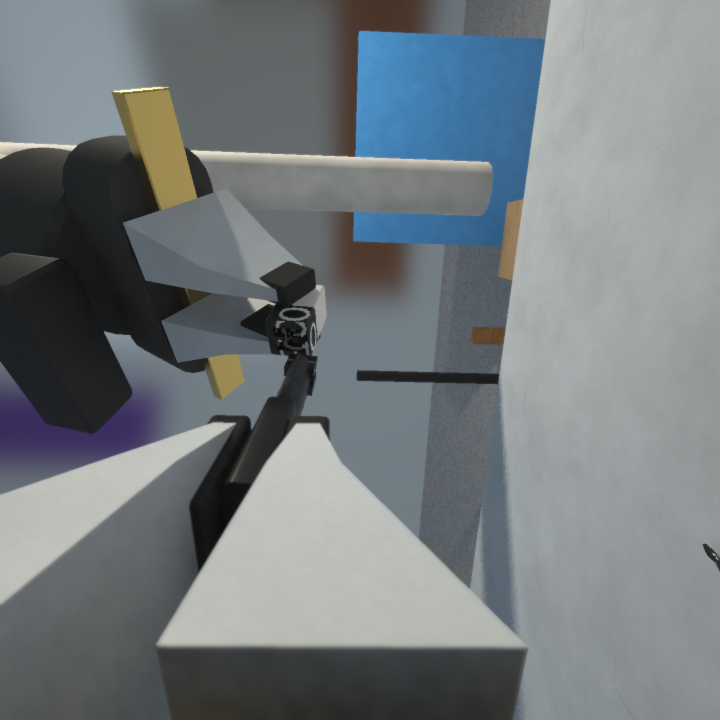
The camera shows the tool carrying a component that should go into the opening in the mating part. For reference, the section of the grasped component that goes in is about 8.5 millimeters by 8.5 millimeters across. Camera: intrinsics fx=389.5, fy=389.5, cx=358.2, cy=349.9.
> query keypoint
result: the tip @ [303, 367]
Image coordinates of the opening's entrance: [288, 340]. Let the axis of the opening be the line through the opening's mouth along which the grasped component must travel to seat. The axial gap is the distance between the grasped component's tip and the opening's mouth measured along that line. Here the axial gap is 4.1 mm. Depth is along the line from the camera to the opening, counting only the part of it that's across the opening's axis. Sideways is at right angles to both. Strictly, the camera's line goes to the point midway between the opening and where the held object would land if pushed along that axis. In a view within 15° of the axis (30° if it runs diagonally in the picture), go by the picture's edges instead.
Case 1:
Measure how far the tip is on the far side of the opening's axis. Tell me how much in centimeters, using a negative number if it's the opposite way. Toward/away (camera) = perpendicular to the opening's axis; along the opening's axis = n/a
0.43

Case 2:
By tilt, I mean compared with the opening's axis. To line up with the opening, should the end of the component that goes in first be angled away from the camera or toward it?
toward

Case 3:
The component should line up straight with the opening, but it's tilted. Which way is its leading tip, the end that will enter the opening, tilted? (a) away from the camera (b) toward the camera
a

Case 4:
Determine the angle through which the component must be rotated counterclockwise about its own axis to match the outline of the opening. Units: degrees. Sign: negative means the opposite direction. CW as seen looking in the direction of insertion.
6

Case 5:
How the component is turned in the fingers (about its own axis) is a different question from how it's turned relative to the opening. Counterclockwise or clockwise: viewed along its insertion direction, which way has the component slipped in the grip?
It has slipped clockwise in the grip.
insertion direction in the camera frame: [0.15, -0.61, 0.78]
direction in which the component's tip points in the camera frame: [-0.01, -0.31, 0.95]
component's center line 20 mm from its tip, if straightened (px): [284, 413]
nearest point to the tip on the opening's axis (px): [284, 348]
